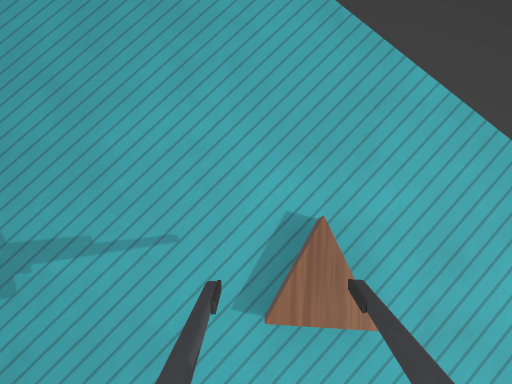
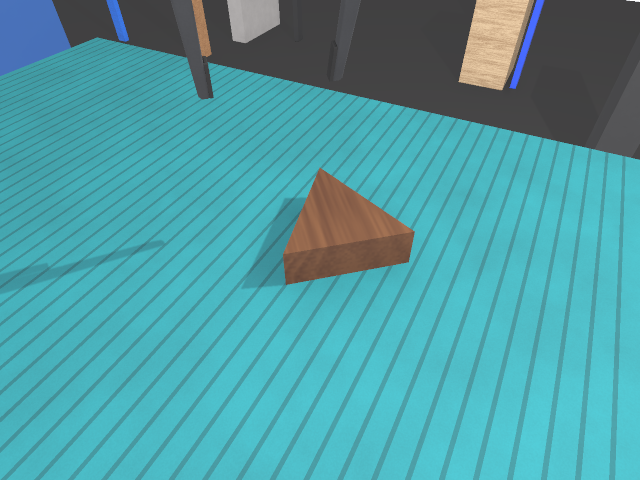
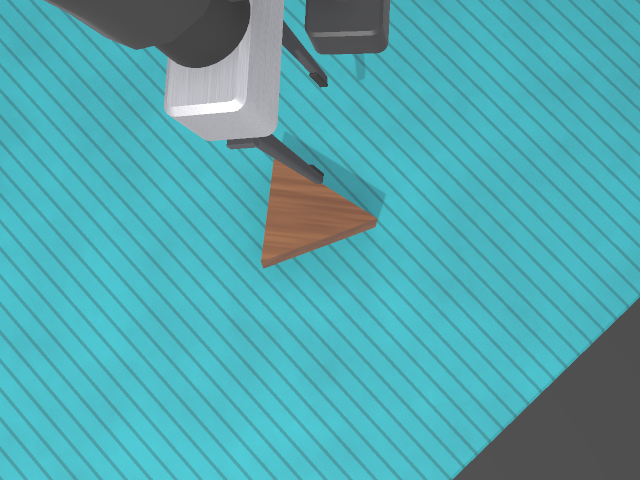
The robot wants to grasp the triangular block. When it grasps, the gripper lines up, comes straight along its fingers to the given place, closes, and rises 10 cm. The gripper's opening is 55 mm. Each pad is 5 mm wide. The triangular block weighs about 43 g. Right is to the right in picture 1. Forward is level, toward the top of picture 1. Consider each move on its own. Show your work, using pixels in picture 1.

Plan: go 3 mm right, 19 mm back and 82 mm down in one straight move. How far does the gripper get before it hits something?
Path of the gripper's tip: [284, 284] to [280, 300]
Height above the table: 104 mm to 21 mm
After 80 mm, a finger hits the triangular block at [323, 303].
Answer: About 80 mm

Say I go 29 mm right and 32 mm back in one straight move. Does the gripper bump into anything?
Path of the gripper's tip: [284, 284] to [356, 363]
Height above the table: 104 mm to 104 mm
Nothing is in the way.
Answer: No.
